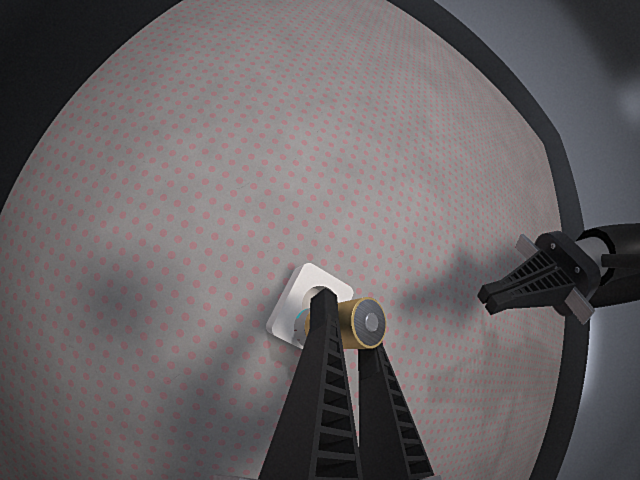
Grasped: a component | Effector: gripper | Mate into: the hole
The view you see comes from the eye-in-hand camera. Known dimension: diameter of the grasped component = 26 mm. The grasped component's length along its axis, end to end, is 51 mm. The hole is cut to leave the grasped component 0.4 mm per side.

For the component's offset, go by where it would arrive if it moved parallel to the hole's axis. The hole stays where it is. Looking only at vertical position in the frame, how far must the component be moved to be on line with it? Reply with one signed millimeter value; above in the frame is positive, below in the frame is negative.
+16 mm

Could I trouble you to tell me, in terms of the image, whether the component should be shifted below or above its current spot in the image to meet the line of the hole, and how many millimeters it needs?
Above, 16 mm

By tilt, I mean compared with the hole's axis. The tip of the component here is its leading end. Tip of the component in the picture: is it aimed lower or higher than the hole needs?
lower

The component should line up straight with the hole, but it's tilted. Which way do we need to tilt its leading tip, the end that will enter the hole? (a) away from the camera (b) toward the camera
a

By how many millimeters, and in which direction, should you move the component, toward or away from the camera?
9 mm away from the camera
